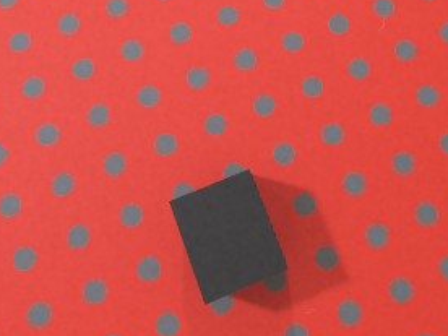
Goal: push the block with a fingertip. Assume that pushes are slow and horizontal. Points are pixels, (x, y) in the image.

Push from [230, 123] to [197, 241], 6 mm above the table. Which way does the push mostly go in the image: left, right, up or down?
down

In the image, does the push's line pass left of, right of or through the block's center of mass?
Left of it

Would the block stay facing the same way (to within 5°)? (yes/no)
no
